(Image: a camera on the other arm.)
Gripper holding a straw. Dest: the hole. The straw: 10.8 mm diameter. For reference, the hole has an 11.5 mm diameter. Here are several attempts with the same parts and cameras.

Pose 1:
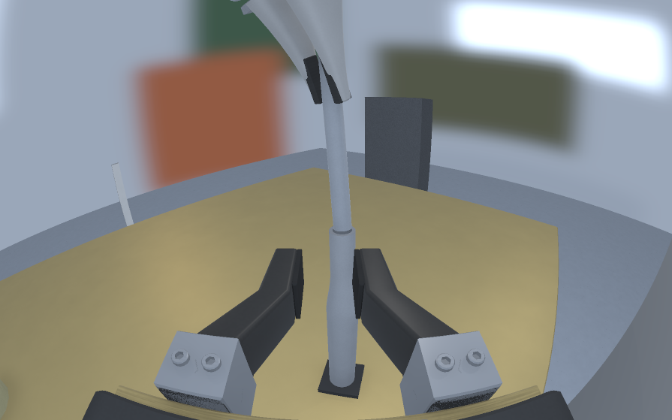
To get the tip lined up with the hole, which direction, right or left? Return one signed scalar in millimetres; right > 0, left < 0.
-0.2
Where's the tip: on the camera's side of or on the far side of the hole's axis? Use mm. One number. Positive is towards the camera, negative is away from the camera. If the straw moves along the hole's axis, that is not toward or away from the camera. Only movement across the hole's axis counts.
-0.2
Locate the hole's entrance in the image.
(342, 230)
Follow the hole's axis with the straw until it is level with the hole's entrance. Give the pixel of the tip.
(342, 229)

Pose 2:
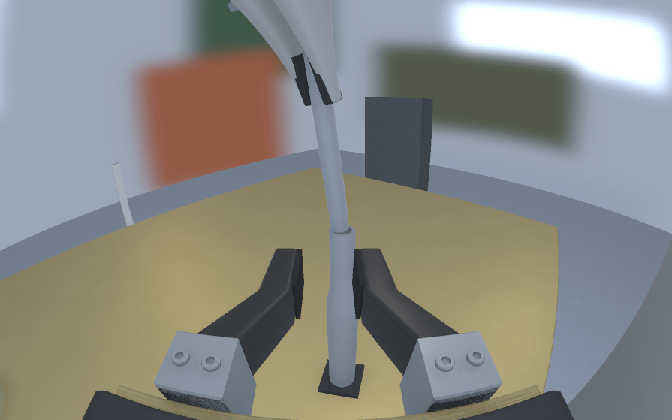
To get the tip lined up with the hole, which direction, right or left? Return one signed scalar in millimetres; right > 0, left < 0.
+1.2
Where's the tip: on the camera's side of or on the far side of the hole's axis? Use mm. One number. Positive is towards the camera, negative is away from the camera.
-1.3
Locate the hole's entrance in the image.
(342, 230)
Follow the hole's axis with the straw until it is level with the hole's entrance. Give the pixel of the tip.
(340, 229)

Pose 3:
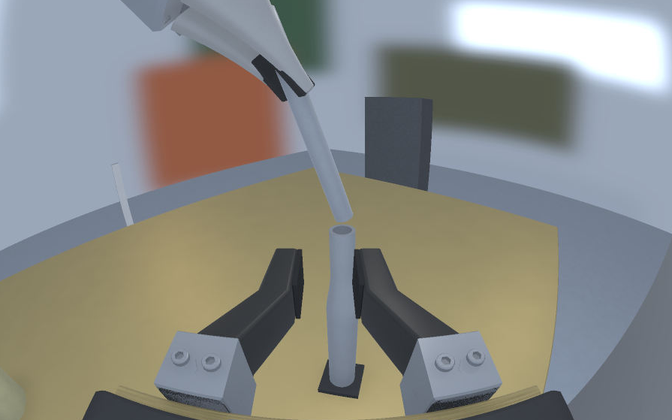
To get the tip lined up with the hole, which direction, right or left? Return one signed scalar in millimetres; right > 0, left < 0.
-1.1
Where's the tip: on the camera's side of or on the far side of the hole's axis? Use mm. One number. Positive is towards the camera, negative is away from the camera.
+0.9
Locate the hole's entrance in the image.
(342, 230)
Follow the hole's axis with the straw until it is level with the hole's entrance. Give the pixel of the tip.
(344, 230)

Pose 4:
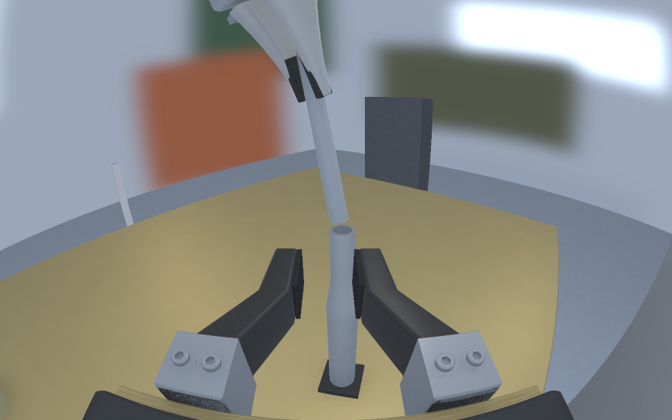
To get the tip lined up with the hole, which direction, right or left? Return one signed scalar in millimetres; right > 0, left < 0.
+1.6
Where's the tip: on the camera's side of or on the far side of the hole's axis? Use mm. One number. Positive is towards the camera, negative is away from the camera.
-2.0
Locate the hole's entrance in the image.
(342, 230)
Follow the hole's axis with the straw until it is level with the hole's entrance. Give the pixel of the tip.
(339, 228)

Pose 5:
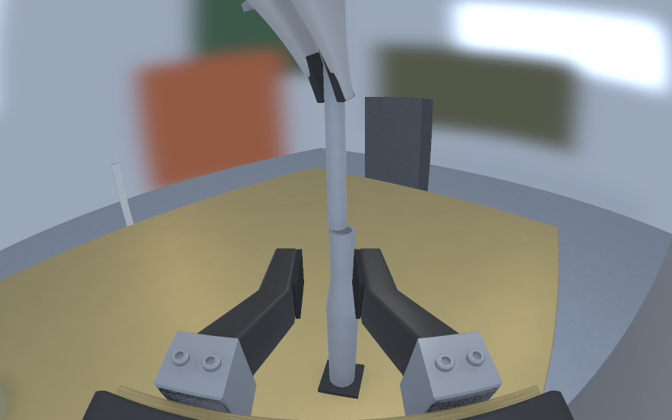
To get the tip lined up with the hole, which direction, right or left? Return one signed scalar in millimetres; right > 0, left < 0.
+2.9
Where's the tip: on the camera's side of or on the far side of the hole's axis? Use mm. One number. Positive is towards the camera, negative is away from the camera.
-1.8
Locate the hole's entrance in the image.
(342, 230)
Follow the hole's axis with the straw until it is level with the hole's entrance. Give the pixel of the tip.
(337, 228)

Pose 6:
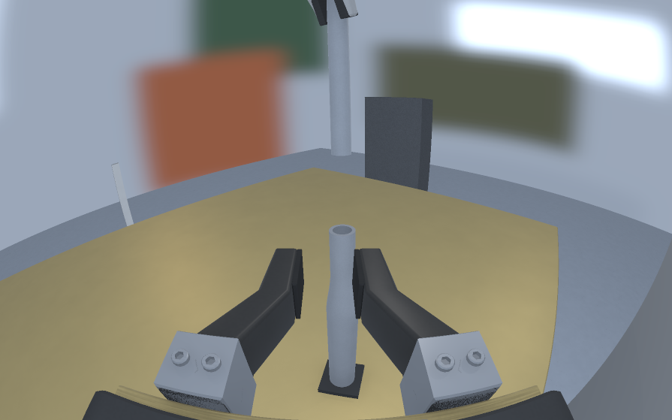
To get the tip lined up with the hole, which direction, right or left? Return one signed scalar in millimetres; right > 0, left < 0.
0.0
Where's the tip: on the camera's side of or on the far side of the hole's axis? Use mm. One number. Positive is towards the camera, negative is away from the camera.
0.0
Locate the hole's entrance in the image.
(342, 230)
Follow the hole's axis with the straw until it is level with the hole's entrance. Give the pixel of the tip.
(342, 230)

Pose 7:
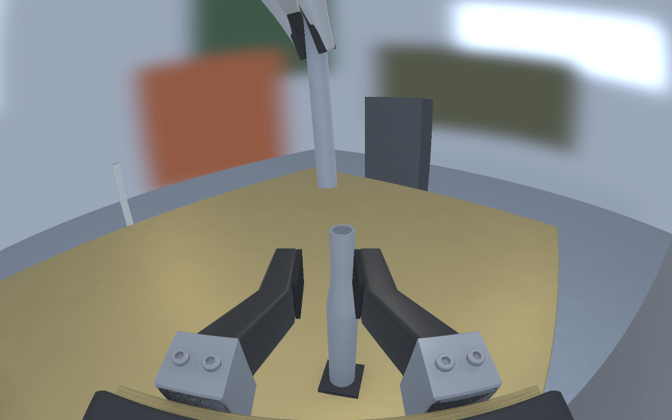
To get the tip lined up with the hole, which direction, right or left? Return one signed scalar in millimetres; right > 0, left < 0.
+7.8
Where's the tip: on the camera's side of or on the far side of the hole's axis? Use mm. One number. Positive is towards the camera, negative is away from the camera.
-2.5
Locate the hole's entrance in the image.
(342, 230)
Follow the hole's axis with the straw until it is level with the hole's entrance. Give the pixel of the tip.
(328, 228)
